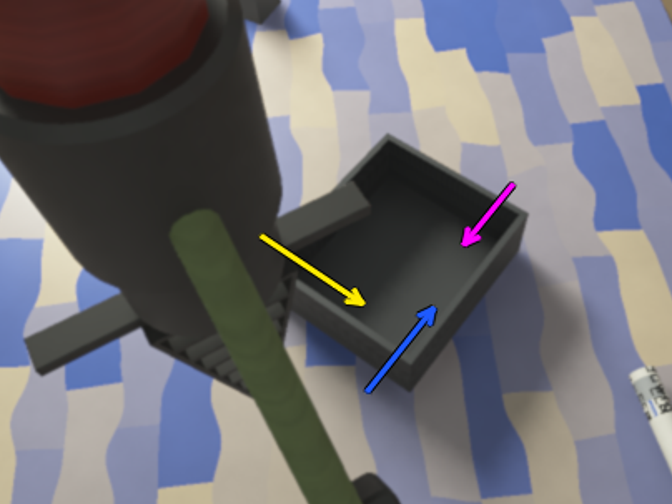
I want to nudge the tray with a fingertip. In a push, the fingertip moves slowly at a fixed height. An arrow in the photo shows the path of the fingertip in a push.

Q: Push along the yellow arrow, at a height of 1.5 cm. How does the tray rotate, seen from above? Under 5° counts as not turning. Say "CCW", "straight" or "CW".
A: CCW
